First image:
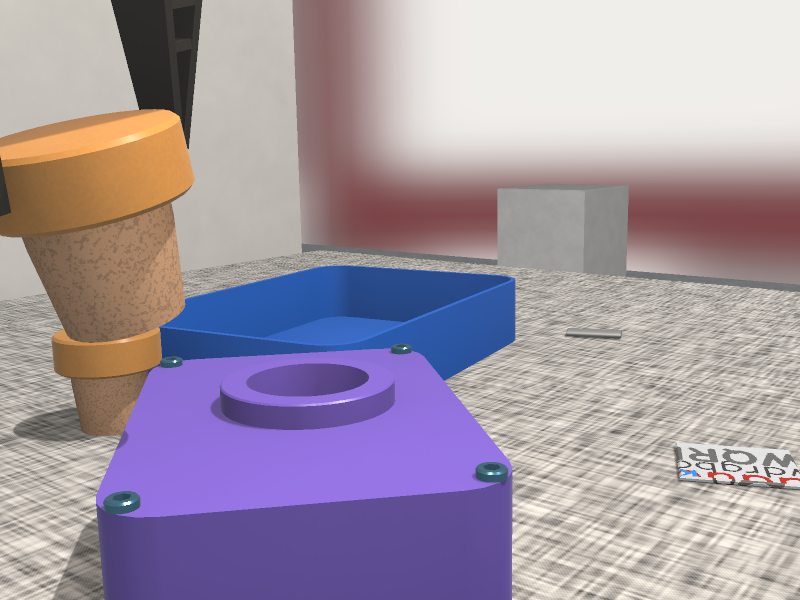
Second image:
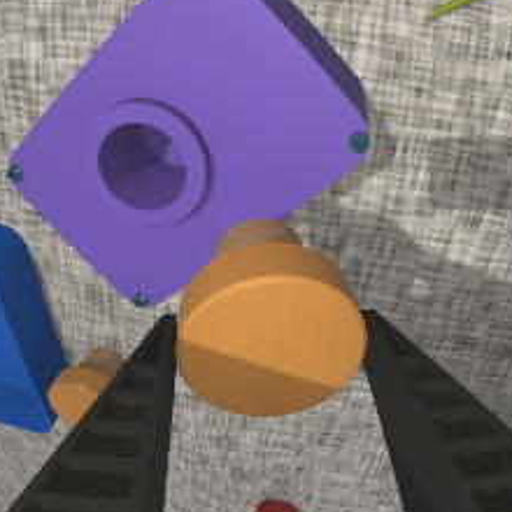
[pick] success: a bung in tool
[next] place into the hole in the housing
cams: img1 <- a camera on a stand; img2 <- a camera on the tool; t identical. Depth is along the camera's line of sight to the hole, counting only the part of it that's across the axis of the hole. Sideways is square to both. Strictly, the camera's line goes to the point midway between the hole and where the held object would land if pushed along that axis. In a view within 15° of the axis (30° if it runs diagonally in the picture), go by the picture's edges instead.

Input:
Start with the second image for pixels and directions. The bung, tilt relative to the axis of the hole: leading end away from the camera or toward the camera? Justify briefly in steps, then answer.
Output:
Leading end at (259,258)
30 mm back along its center line: (269,330)
If it were straight, that would be at (235,330)
The difference has a component of 13.5 px toward the camera
At about 3.49 px/mm, that's 13.5 / 3.49 = 3.9 mm
Its back end leans asin(3.9 / 30) = 7° that way, so its leading end points away from the camera
=> Away
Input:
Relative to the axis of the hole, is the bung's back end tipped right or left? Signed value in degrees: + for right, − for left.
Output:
12
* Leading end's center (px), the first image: (126,316)
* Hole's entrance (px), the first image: (307,378)
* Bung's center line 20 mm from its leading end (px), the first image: (100,225)
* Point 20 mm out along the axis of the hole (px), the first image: (304,297)
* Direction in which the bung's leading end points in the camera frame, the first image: [0.14, 0.91, 0.38]
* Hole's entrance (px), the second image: (140,168)
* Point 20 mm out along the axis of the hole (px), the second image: (115,195)
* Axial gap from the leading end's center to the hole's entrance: 21.5 mm
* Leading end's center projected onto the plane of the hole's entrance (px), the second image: (271,220)
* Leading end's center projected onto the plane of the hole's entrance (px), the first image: (134,415)
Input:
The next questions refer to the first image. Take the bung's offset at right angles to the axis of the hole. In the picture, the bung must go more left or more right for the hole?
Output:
More right
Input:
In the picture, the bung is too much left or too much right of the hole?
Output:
Too much left
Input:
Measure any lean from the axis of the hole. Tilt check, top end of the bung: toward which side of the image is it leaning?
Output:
Left
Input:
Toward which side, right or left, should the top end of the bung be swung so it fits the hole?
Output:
right
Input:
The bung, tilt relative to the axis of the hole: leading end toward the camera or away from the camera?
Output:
Away
